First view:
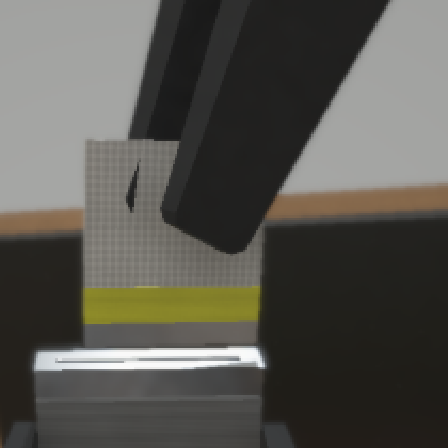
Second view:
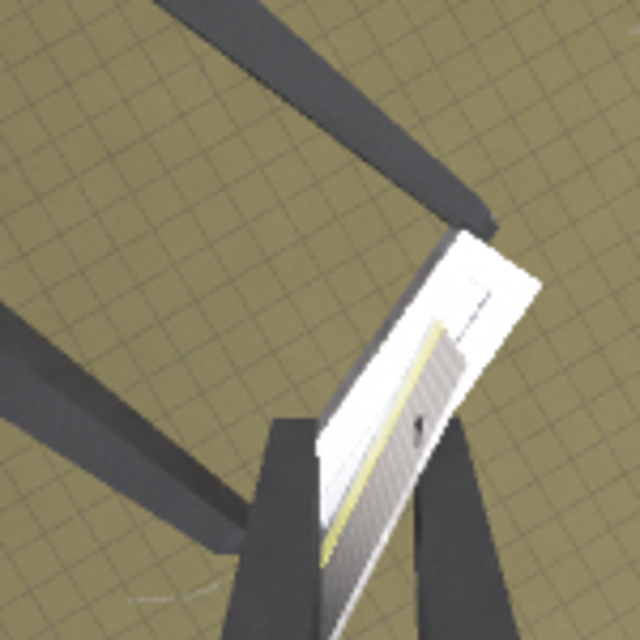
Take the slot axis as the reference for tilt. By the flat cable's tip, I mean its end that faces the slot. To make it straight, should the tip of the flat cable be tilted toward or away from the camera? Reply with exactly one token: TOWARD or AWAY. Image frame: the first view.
AWAY
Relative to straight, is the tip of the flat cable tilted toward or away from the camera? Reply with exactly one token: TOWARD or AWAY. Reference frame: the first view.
TOWARD
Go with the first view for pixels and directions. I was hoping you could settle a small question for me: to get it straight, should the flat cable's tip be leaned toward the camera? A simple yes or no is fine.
No
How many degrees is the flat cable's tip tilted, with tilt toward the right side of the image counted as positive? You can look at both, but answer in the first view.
-2°
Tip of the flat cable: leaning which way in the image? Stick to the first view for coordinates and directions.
Left
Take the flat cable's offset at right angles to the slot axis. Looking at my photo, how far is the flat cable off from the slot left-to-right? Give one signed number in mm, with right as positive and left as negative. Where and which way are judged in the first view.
+3.9 mm
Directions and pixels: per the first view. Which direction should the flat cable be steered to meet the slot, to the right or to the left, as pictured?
It should be steered to the left.
